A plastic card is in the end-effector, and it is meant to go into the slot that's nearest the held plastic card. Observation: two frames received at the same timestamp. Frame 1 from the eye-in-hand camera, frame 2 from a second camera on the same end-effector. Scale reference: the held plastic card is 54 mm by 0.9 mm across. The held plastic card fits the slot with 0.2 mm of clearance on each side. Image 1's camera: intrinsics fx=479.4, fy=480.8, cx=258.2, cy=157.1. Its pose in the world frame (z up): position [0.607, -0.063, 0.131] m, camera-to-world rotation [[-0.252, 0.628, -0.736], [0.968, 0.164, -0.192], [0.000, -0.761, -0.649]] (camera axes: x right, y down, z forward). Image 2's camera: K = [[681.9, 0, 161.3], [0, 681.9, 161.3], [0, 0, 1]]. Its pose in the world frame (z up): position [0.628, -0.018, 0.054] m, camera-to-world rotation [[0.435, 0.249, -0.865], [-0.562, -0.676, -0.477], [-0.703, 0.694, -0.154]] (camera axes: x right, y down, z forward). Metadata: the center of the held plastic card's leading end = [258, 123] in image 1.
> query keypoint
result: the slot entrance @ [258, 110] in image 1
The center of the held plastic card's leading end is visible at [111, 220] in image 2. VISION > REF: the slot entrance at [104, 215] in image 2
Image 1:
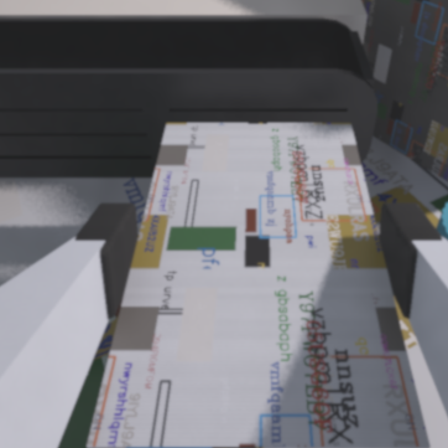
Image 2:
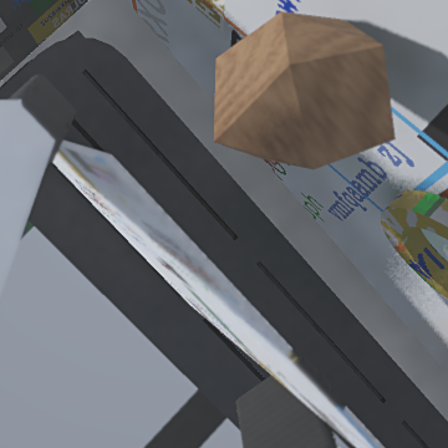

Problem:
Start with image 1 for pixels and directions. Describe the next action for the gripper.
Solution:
It's lined up and straight, so slide it straight in.
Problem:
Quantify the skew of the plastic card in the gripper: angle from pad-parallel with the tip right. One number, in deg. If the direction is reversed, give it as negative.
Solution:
0
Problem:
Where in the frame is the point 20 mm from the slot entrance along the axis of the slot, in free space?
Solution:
[258, 152]
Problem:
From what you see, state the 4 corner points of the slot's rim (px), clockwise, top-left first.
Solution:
[172, 108], [344, 108], [343, 111], [173, 111]
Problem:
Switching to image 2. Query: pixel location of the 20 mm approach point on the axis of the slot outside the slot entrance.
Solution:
[124, 230]
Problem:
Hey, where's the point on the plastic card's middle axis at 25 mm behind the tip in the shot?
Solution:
[139, 241]
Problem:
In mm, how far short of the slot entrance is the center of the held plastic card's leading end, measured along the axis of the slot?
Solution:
7 mm
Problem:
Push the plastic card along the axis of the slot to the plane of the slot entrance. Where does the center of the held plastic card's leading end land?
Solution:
[104, 215]
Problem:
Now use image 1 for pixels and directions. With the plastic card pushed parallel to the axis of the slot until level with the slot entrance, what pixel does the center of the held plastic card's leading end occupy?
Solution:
[258, 110]
